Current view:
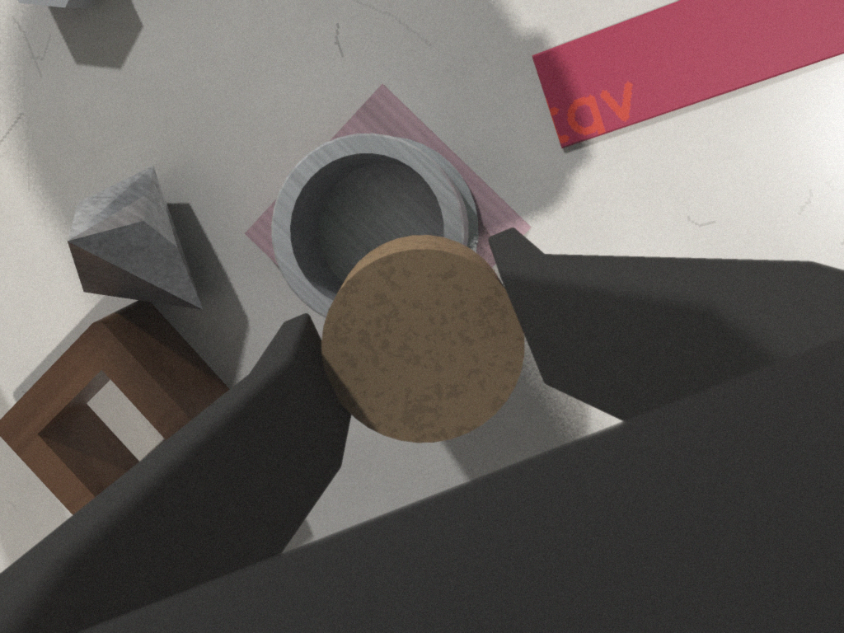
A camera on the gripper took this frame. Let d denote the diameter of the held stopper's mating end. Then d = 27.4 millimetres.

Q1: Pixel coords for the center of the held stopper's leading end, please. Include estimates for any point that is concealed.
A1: [422, 297]
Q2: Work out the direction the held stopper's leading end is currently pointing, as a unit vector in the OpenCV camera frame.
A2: [0.00, -0.27, 0.96]
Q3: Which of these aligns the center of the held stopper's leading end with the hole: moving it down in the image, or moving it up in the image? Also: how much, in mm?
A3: 11.2 mm up
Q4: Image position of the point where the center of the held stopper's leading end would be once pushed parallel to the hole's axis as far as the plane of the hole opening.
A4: [426, 293]
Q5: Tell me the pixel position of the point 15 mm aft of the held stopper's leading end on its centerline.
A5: [422, 322]
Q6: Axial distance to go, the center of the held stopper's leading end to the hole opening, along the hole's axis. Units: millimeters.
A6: Hard to tell when looking along the axis: about 0 to 13 mm. A look from the side would help.
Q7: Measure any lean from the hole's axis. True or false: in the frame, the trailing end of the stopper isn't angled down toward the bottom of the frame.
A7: False
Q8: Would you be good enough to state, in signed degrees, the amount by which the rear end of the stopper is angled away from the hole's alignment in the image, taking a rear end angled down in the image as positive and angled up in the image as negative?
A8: +10°
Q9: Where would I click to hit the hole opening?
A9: [366, 231]
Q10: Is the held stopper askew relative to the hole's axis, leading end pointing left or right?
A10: Left
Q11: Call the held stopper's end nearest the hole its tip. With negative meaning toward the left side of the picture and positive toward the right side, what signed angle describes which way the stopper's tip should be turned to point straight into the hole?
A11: +4°
